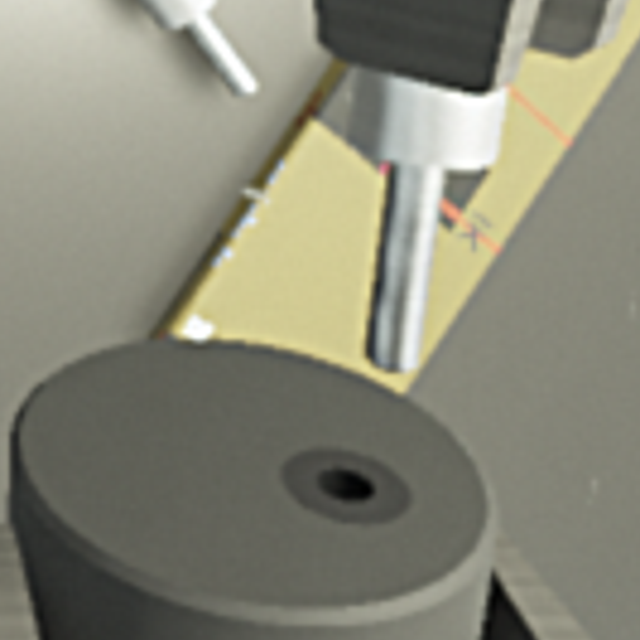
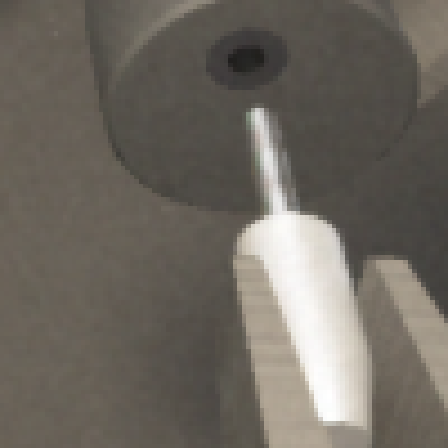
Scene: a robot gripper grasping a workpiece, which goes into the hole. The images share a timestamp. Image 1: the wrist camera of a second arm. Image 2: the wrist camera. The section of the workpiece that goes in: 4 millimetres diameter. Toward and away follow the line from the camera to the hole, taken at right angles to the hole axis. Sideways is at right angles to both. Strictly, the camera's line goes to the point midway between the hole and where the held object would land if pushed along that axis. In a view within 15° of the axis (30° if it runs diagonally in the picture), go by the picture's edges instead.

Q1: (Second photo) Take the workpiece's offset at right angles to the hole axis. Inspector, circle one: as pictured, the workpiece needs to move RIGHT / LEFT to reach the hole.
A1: Right

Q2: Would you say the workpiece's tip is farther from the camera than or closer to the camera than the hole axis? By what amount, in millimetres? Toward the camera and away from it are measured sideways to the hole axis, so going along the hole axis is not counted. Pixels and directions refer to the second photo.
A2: 1.9 mm closer

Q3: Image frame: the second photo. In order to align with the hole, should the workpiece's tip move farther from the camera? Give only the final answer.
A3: Yes

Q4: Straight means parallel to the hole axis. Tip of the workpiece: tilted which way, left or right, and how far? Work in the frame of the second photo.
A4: 5° to the right

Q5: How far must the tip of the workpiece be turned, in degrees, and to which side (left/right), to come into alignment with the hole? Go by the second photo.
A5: 5 degrees, left

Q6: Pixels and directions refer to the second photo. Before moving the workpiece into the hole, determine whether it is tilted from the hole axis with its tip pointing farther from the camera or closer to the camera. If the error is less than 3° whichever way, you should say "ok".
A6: ok
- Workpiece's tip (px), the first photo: [389, 364]
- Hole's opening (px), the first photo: [345, 485]
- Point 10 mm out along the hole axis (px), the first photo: [358, 378]
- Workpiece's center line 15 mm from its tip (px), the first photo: [413, 183]
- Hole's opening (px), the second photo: [246, 59]
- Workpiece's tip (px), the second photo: [259, 117]
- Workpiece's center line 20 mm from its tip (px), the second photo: [291, 264]
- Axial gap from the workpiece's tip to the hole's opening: 11.4 mm
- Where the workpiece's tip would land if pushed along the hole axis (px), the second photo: [235, 50]
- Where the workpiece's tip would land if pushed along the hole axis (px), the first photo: [372, 487]
